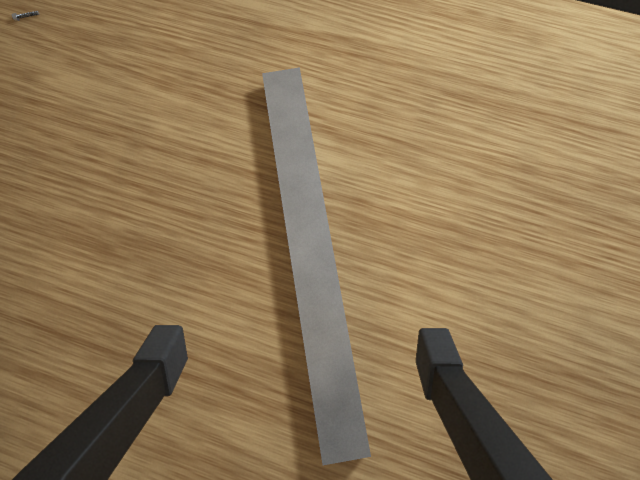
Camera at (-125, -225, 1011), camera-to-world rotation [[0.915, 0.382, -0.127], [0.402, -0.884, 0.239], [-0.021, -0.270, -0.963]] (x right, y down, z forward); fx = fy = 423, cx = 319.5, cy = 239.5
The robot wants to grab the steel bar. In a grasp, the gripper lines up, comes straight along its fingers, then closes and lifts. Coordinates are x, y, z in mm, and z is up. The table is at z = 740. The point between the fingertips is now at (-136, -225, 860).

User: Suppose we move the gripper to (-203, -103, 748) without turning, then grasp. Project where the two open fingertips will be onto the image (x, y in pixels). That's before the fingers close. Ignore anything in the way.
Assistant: (237, 143) and (352, 143)

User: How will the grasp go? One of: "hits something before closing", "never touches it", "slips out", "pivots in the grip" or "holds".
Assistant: pivots in the grip

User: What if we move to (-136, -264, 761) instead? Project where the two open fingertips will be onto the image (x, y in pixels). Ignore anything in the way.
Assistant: (210, 416) and (355, 419)

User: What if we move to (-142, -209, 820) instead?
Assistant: (219, 307) and (397, 309)
